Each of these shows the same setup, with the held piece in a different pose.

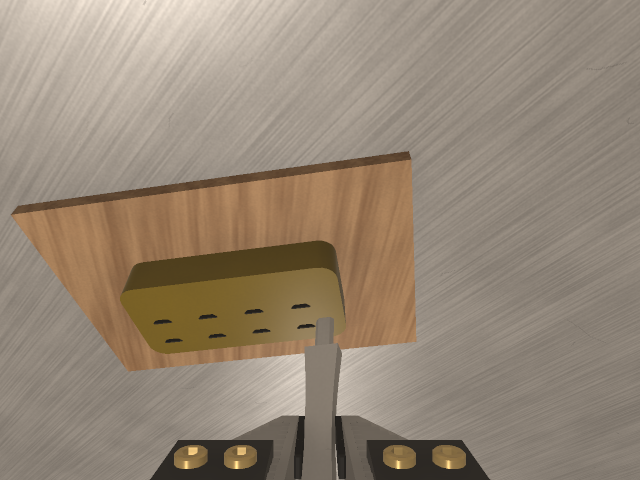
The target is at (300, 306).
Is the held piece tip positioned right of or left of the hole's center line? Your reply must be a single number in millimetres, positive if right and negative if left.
7.7
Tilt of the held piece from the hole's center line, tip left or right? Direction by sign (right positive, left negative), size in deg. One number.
3
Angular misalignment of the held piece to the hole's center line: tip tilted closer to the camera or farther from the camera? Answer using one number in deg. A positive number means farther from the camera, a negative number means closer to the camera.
-4
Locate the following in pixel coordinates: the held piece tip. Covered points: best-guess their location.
(324, 318)

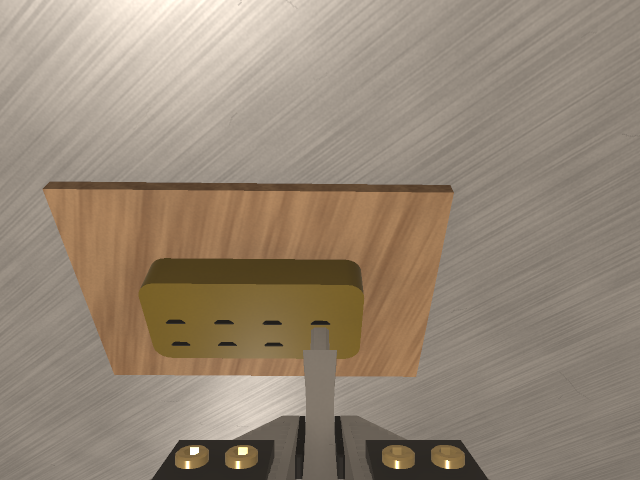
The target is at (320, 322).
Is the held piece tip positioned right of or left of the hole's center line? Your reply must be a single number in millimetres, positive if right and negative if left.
-0.1
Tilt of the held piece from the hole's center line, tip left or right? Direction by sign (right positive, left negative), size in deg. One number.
0
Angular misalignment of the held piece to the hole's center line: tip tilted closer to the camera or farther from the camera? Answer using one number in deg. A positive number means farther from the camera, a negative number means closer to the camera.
0
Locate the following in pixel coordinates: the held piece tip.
(319, 328)

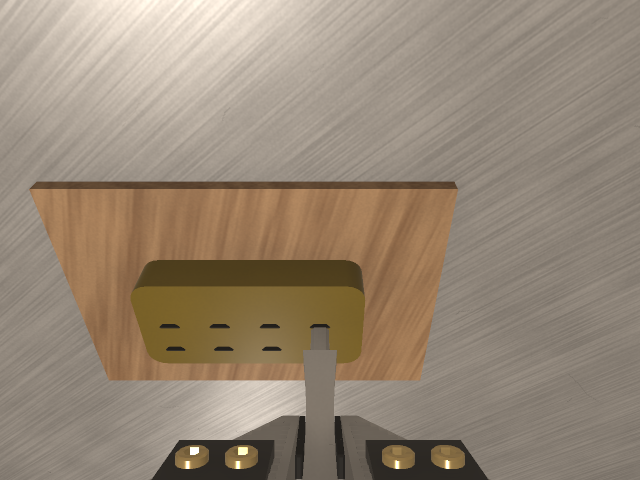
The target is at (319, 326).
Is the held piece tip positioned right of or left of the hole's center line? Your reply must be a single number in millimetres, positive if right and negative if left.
0.0
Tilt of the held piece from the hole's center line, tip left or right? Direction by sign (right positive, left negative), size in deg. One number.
0
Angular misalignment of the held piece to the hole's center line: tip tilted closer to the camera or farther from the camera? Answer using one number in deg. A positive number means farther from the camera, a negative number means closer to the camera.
0
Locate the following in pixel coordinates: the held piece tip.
(319, 328)

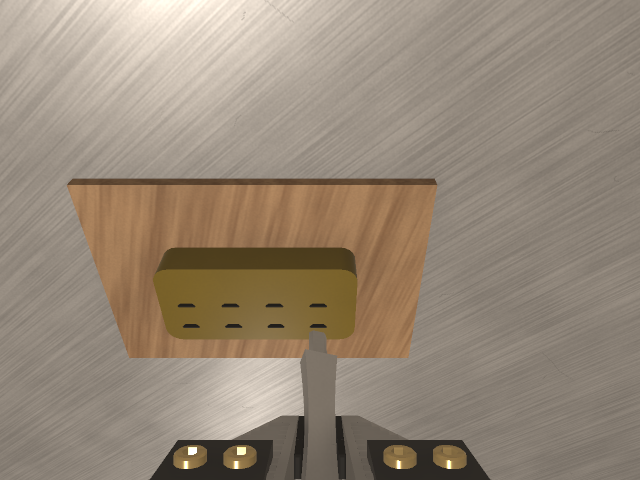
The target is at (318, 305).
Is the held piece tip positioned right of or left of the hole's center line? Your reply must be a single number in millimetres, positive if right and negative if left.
0.0
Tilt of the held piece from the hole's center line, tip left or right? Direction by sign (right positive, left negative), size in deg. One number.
-1
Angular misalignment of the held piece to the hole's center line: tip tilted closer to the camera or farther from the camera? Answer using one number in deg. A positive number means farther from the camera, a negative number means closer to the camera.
3
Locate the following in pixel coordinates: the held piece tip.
(318, 332)

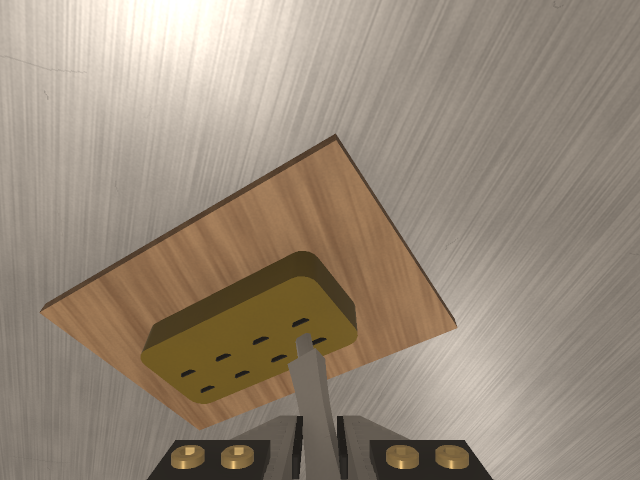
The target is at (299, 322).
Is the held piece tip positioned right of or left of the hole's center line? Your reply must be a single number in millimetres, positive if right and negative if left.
0.9
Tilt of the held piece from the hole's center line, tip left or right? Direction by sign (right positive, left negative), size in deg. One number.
-8
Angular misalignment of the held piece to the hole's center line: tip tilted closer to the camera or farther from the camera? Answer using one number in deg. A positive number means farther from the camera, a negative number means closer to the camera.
6
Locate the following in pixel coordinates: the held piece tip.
(302, 336)

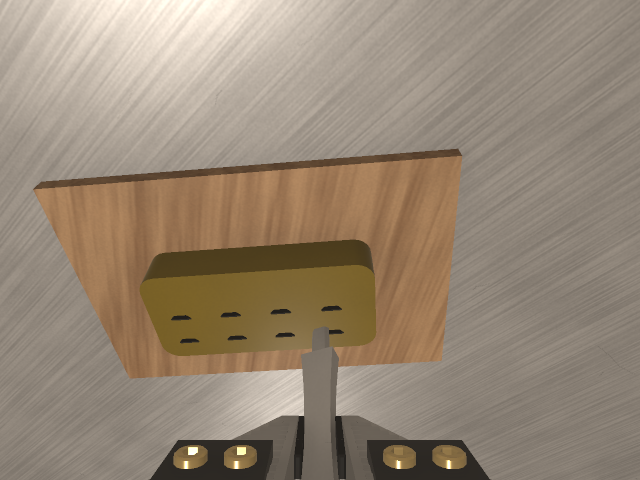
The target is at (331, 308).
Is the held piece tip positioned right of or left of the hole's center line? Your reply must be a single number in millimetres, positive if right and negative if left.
-3.6
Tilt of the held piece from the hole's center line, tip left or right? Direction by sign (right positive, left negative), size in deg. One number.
0
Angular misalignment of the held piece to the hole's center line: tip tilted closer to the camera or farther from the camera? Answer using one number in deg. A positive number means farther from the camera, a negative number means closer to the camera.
0
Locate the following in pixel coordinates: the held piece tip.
(320, 328)

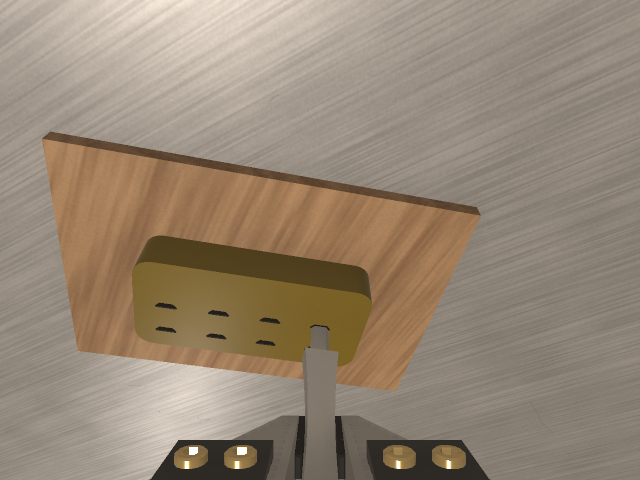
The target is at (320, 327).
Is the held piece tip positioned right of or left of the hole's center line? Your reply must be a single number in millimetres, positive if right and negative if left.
0.0
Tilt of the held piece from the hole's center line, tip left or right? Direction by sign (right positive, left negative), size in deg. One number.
0
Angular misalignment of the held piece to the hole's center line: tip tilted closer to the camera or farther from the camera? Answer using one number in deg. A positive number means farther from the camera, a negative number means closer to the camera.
0
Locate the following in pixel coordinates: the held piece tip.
(320, 327)
